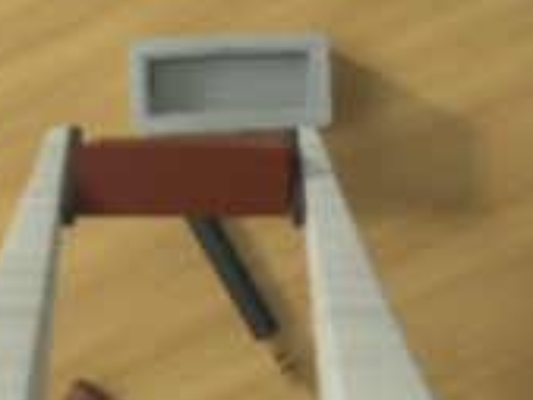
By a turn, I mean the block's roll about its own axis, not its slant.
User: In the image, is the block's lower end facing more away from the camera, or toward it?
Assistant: Away
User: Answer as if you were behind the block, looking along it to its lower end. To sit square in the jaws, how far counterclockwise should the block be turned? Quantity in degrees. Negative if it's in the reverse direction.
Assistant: 0
